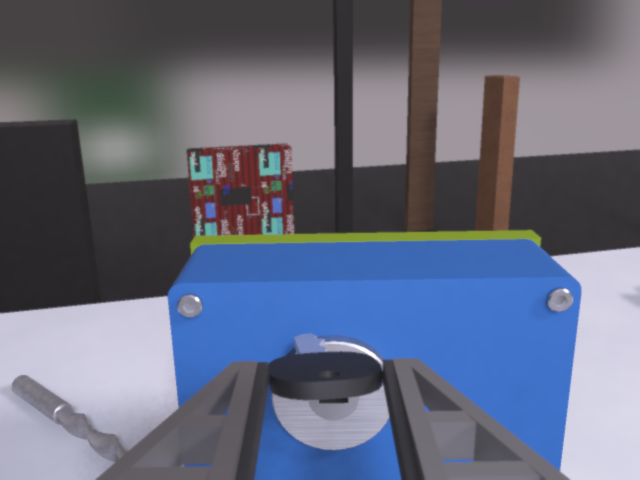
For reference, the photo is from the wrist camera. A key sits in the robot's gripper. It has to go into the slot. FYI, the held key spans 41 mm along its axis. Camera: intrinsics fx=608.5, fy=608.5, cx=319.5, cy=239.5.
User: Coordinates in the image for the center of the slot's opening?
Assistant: (333, 398)
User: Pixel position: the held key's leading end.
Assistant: (307, 338)
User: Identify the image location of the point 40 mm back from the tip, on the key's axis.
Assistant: (331, 388)
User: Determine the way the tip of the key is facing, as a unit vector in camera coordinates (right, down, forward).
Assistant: [-0.12, -0.05, 0.99]
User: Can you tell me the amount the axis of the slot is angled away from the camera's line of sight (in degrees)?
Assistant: 32°
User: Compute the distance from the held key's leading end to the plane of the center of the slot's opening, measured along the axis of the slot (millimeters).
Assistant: 4 mm
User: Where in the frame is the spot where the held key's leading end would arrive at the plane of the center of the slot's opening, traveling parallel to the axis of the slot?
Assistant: (307, 330)
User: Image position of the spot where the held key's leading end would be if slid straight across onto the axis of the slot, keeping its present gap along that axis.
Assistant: (333, 407)
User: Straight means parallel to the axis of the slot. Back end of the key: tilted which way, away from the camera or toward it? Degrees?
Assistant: Toward the camera, 14°
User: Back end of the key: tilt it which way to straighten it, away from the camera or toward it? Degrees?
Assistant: Away from the camera, 14°
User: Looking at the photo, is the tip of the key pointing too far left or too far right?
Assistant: It's pointing too far left.
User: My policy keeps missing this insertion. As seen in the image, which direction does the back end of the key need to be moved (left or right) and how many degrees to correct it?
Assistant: Left, 7 degrees
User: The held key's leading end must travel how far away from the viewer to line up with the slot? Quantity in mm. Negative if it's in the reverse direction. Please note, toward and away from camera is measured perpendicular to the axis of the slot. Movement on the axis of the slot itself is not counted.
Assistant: +19
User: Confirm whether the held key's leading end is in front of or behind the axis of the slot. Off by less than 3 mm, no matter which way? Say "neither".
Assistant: in front
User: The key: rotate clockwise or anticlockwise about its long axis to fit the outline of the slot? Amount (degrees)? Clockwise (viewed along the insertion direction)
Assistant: 0°
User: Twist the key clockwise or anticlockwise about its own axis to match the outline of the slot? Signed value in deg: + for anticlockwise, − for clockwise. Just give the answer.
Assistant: 0
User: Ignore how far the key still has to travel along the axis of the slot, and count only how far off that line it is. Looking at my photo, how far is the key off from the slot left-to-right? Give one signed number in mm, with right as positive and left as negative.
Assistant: -6 mm
